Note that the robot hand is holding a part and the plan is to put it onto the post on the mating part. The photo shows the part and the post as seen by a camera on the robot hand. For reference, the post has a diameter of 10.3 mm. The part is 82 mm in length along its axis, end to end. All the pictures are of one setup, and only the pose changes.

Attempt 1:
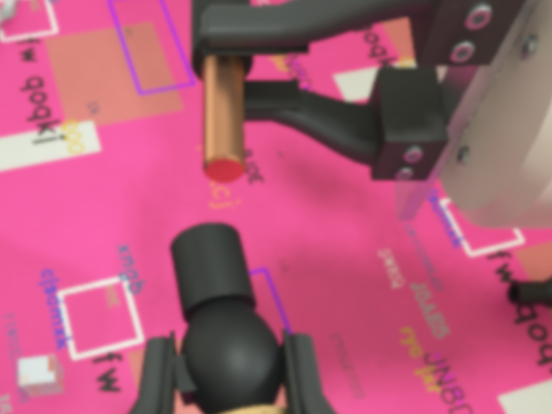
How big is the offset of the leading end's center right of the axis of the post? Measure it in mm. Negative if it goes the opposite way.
-5
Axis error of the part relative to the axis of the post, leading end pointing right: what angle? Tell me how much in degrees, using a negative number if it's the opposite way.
-10
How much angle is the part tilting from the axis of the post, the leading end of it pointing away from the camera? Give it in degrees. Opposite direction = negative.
+1
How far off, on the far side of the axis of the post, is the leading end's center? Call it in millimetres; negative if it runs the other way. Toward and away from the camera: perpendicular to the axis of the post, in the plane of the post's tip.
+6
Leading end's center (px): (205,242)

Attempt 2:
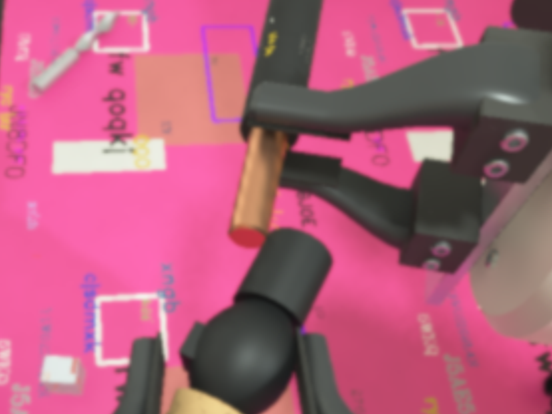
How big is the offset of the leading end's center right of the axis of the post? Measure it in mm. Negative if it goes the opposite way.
+13
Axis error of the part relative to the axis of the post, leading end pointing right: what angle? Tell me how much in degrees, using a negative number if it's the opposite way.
+16
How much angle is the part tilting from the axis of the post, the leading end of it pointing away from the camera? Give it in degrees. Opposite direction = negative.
0
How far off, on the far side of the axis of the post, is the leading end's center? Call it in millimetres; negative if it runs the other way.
-3
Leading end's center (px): (299,251)

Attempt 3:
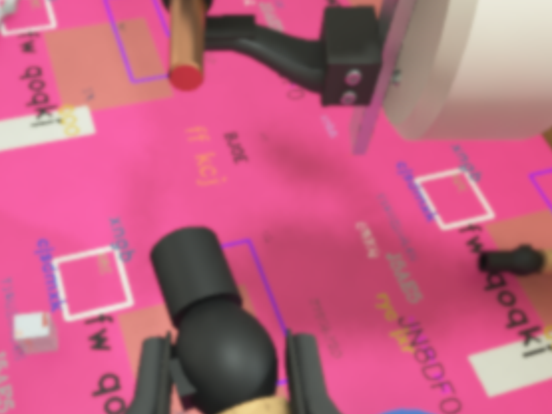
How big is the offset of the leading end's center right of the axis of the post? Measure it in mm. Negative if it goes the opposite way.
0
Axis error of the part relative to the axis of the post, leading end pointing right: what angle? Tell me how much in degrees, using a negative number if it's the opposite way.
-18
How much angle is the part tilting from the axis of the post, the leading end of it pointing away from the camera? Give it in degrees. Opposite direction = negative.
+3
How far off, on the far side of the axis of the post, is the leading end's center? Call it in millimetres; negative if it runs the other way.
0
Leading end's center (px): (183,248)

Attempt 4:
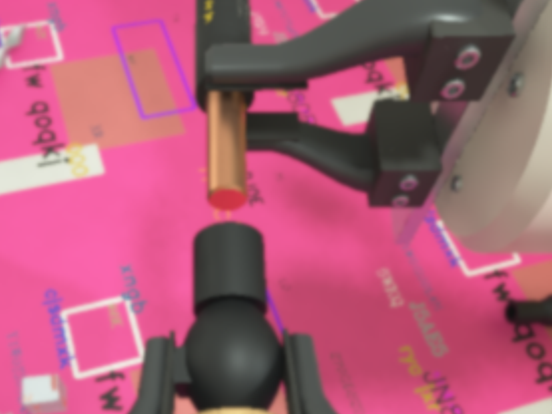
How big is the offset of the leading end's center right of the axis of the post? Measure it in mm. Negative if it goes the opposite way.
0
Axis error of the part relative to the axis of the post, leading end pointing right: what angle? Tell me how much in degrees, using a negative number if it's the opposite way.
0
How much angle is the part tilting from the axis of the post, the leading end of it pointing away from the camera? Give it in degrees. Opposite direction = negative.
0
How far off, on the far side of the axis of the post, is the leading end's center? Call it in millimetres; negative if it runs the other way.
0
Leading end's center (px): (228,241)

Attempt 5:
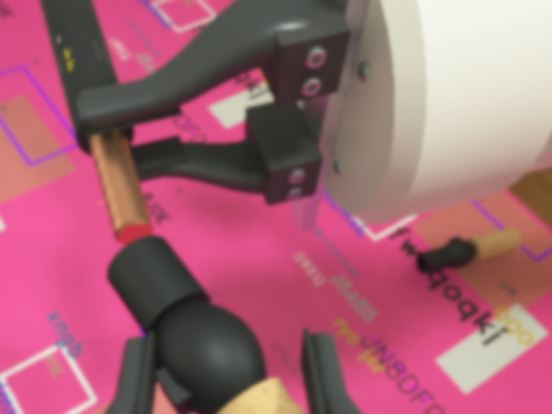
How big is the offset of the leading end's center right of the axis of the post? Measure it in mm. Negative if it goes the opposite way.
-1
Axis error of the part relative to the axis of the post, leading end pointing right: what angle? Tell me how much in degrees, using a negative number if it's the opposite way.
-17
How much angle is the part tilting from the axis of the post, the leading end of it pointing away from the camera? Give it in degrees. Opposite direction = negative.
+1
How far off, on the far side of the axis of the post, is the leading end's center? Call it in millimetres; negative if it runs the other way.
-5
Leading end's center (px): (137,261)
